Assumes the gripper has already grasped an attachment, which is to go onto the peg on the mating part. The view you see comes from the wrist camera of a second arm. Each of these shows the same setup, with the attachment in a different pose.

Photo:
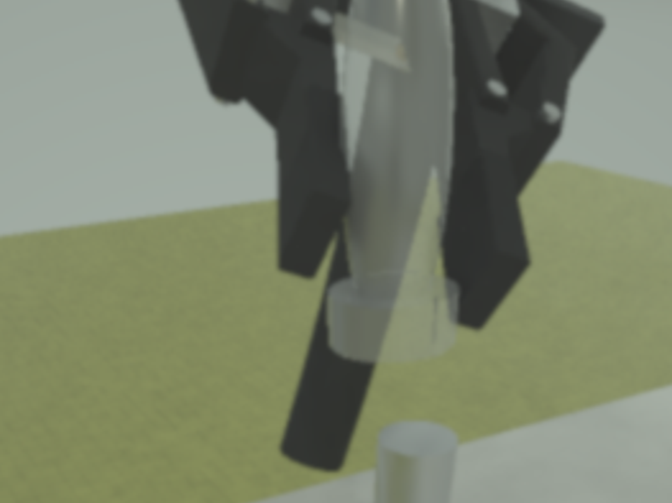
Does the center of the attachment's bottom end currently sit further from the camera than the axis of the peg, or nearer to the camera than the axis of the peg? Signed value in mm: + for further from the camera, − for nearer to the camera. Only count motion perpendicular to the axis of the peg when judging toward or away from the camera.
8
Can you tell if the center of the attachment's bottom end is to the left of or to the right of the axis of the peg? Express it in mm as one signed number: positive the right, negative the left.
-8
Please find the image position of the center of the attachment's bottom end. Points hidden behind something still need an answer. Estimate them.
[391, 341]
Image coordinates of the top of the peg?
[417, 437]
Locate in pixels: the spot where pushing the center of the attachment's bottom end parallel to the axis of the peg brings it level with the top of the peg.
[385, 421]

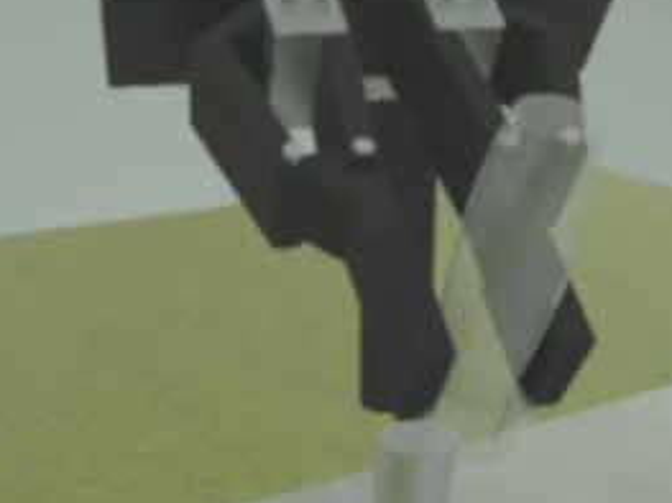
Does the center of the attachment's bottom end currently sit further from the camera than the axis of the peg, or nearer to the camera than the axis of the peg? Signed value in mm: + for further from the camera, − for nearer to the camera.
-1
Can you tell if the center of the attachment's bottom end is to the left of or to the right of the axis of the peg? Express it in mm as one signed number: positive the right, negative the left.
8
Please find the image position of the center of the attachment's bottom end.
[456, 423]
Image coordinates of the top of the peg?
[417, 437]
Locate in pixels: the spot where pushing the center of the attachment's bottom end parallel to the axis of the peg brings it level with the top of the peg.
[453, 443]

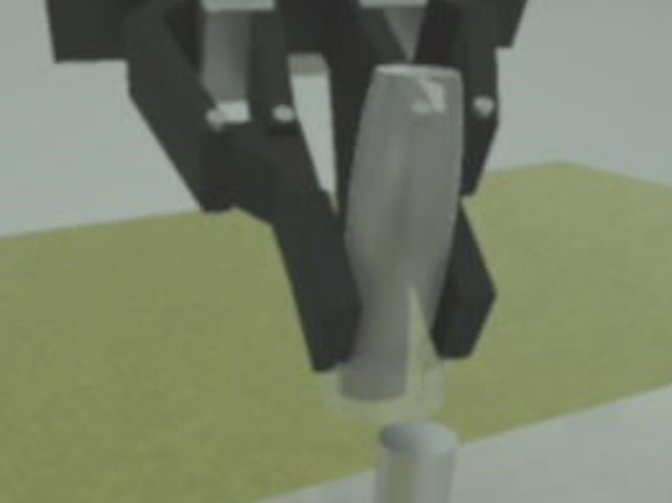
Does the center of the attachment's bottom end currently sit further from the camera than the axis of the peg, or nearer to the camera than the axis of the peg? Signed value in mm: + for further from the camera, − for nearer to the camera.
8
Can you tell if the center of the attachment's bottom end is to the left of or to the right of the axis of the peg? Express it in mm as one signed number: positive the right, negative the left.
-9
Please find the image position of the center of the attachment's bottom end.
[379, 398]
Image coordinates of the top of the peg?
[417, 437]
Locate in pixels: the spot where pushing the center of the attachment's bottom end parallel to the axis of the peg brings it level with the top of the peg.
[378, 420]

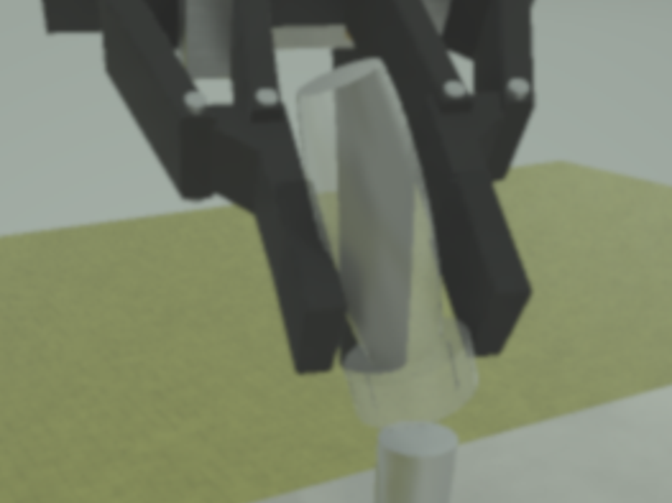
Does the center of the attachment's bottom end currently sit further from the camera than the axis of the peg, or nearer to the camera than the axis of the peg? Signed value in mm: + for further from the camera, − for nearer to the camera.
3
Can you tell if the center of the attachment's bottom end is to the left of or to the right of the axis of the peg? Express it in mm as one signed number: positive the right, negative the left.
-1
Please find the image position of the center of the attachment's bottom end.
[416, 394]
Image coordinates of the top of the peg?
[417, 437]
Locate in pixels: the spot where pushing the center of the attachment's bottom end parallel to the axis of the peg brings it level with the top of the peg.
[412, 431]

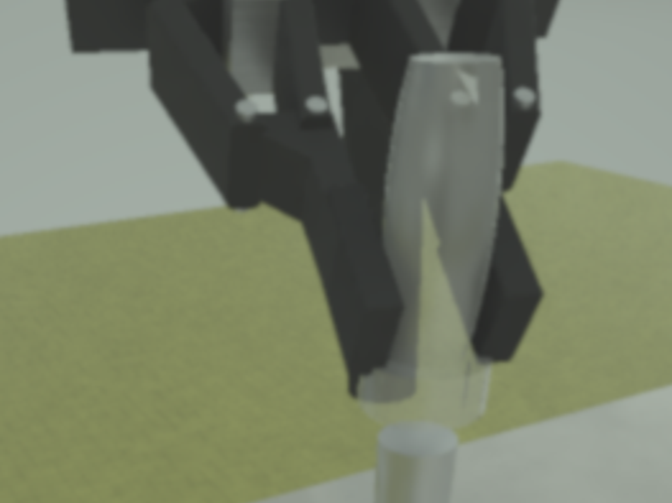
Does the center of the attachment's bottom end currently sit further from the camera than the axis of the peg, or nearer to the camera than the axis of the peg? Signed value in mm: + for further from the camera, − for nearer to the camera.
0
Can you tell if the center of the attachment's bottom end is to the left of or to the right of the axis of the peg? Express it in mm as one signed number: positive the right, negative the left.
0
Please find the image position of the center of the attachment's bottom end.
[421, 404]
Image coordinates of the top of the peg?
[417, 437]
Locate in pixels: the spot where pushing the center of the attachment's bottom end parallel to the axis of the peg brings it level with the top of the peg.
[417, 437]

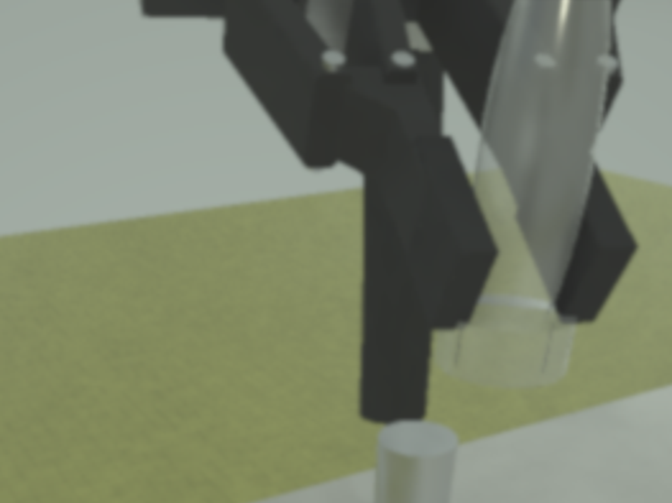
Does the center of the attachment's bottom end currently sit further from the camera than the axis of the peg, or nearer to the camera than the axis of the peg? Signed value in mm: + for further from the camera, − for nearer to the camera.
4
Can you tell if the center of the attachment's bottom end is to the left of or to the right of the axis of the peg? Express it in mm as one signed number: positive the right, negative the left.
16
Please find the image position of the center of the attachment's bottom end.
[499, 365]
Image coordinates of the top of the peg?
[417, 437]
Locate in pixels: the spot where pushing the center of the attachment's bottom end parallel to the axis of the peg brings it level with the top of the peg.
[488, 435]

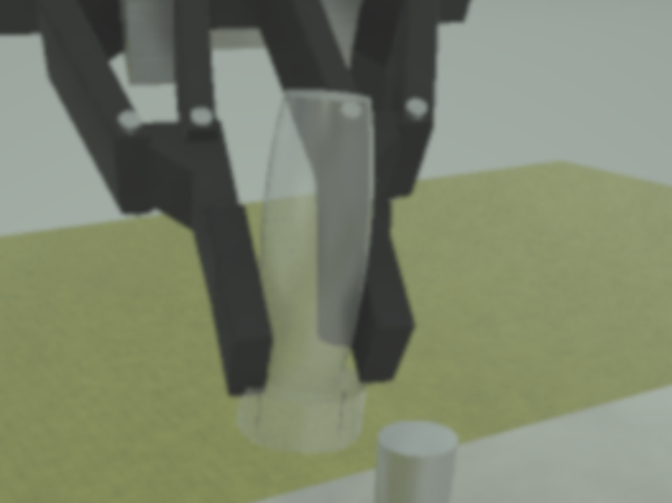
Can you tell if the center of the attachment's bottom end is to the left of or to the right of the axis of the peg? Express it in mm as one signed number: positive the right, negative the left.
-27
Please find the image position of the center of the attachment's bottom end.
[298, 427]
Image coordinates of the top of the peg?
[417, 437]
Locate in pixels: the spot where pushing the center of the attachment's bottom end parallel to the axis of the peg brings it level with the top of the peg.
[298, 438]

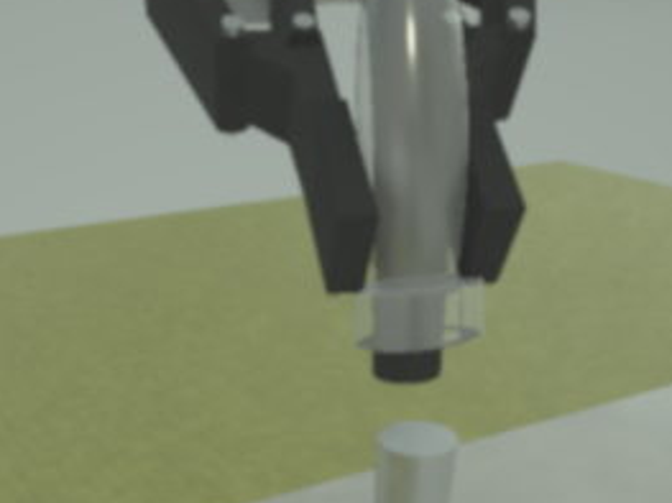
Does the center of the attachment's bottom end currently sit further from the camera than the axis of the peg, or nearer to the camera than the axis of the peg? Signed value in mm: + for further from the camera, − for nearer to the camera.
5
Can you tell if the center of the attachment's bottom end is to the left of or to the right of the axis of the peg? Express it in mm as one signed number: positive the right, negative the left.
-2
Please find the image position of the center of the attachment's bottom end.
[417, 338]
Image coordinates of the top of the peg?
[417, 437]
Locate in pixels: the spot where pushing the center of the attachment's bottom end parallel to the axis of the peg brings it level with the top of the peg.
[409, 427]
